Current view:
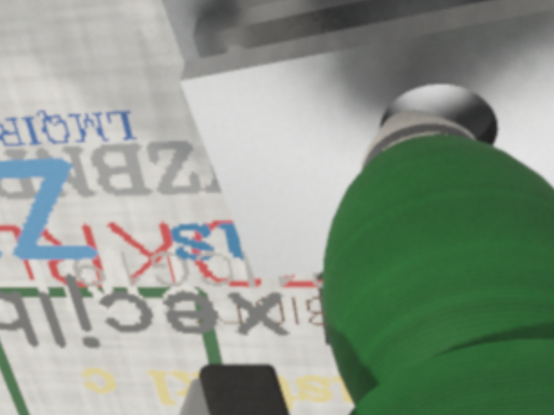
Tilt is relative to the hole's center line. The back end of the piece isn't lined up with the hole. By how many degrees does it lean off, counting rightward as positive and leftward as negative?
+8°
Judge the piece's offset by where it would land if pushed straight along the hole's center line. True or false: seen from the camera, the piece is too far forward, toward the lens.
True
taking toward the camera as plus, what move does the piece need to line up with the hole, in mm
-4.6 mm
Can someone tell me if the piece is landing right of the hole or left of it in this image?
It's landing left of it.
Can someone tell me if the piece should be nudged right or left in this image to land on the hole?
It should be nudged right.
